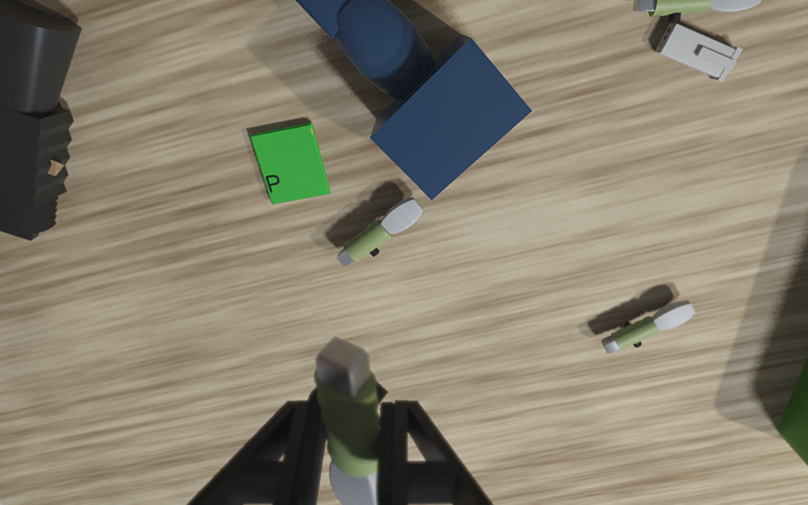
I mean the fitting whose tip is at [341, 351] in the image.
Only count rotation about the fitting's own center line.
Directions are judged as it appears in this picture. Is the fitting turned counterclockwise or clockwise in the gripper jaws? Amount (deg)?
30 deg clockwise
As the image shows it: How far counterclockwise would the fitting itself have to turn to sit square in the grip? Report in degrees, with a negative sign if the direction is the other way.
30
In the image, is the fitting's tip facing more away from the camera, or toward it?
toward
